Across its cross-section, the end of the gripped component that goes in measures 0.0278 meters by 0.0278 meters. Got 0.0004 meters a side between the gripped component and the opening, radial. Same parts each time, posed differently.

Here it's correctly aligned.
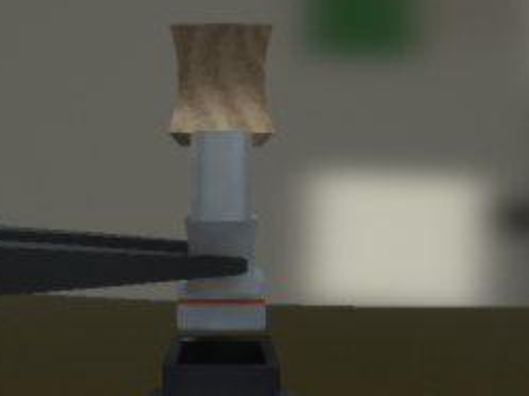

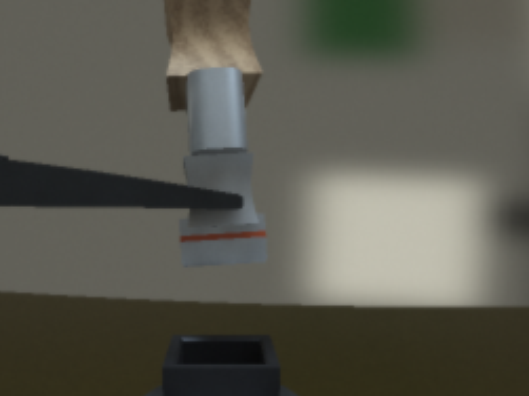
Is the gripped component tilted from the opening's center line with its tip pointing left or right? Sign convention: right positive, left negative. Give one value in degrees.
4
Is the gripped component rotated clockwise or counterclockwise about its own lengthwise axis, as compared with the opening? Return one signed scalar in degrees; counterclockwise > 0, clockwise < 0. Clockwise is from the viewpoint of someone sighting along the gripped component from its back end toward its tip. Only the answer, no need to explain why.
4
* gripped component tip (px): (222, 262)

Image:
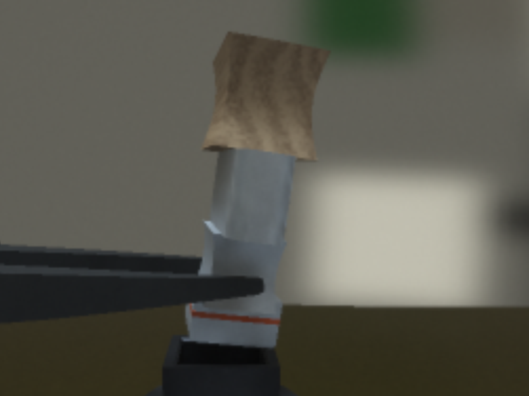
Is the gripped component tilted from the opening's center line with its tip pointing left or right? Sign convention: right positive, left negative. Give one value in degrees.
-8
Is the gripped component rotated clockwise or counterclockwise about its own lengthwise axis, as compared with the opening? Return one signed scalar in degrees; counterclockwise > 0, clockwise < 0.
7
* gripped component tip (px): (226, 332)

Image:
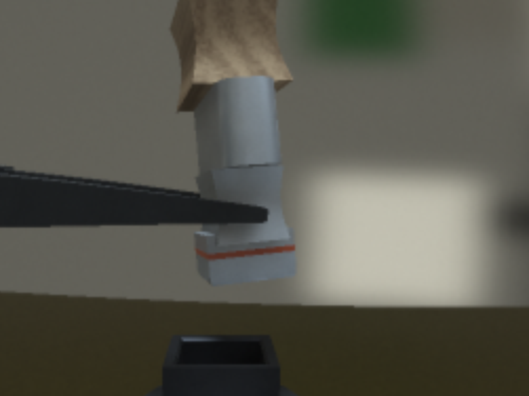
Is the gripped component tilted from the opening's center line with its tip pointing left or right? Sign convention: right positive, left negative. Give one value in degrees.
5
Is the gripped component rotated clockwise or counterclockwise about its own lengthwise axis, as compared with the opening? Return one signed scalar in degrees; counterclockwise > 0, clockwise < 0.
11
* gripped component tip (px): (244, 276)

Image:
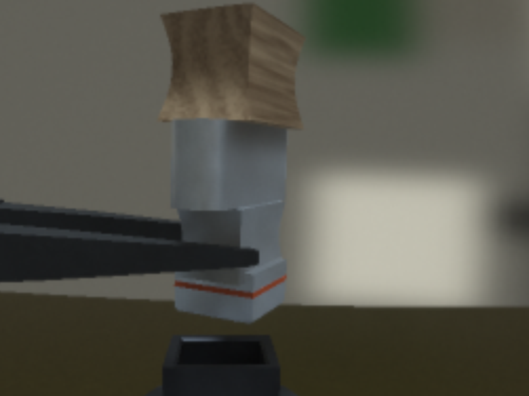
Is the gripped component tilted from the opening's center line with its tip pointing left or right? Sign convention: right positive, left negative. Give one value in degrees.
-1
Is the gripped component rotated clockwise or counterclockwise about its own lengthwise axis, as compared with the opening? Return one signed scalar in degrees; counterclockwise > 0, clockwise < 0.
-28
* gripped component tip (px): (231, 306)

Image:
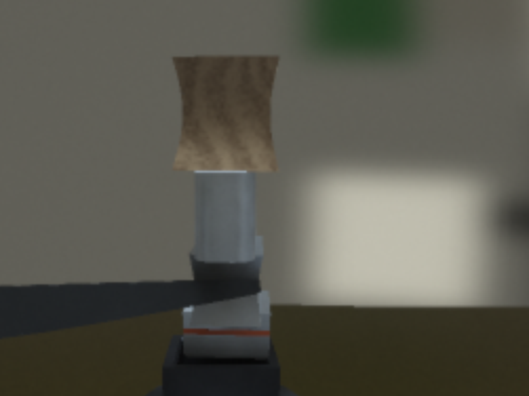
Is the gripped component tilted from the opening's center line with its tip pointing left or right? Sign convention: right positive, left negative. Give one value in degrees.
0
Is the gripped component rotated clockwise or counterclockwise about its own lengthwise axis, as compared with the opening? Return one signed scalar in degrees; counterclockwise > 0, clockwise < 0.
-4
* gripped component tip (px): (228, 343)

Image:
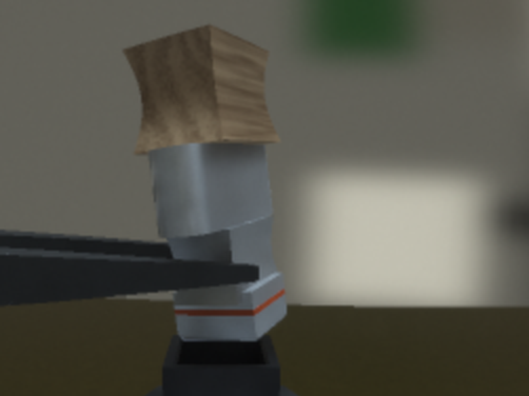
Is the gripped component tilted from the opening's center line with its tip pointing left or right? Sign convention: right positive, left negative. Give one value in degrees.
7
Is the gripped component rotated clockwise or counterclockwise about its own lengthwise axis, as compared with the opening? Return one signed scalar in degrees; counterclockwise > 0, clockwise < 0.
-27
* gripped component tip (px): (234, 327)

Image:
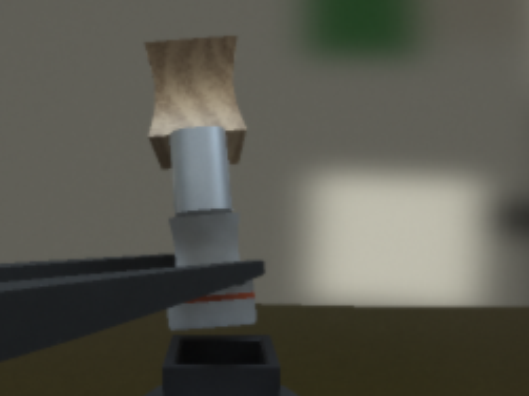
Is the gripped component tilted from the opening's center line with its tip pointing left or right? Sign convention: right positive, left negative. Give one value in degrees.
5
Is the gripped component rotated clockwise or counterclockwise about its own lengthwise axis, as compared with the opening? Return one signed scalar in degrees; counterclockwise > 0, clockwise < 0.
2
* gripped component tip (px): (212, 324)
